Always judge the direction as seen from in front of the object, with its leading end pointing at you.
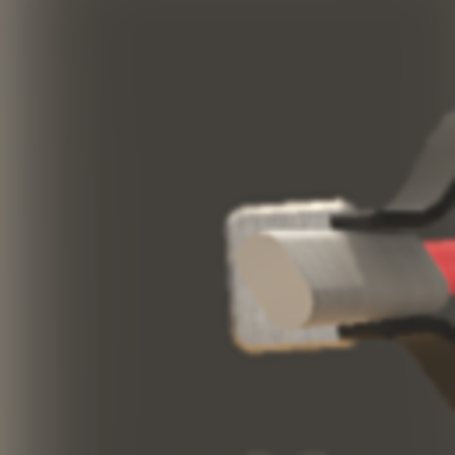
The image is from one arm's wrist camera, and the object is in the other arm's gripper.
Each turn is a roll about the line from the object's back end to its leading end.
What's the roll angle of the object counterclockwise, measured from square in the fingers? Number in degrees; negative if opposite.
32

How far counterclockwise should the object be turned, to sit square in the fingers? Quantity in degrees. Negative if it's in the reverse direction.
-32

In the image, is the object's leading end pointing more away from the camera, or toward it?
Toward
